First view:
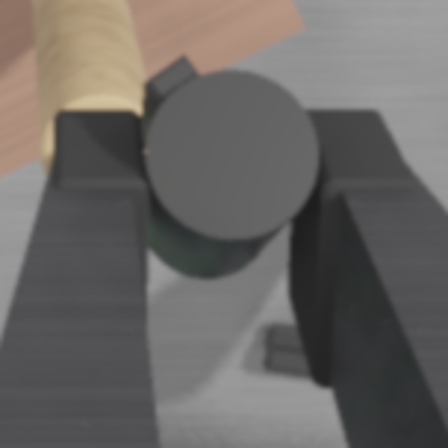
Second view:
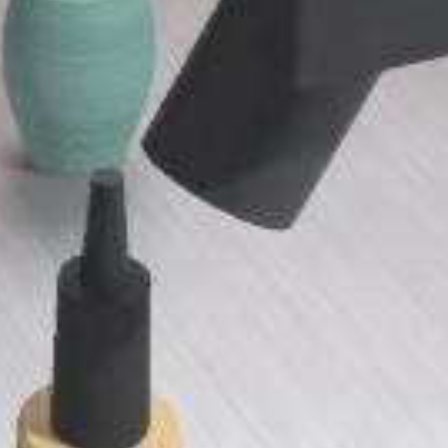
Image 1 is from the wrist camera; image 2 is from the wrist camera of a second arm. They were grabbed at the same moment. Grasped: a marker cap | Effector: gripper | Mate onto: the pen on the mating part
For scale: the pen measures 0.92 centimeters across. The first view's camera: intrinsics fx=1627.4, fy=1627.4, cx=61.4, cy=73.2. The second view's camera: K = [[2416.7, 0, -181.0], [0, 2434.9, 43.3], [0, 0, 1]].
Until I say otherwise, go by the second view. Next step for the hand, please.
Swing the marker cap's tail end 26° left and 18° toward the camera, pivoting on its leading end. Shift the marker cap 9.0 mm left and 6.0 mm away from the camera. Then push it straight on.

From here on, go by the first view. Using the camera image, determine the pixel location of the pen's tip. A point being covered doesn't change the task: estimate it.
(114, 245)

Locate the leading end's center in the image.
(205, 212)

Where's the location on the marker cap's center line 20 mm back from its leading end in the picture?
(217, 185)

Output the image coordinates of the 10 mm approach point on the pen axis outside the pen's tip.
(120, 286)

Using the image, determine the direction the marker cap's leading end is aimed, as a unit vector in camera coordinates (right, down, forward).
[0.03, 0.21, 0.98]

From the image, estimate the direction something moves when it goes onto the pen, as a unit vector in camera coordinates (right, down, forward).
[-0.03, -0.32, 0.95]

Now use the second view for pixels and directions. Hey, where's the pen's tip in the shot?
(107, 176)

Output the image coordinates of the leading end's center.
(215, 185)

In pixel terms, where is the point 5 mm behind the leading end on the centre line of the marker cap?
(244, 133)

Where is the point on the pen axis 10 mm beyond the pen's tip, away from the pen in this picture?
(111, 77)

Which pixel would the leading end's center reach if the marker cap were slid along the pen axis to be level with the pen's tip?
(212, 222)

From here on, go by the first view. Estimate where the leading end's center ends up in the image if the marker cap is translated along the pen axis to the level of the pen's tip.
(201, 198)
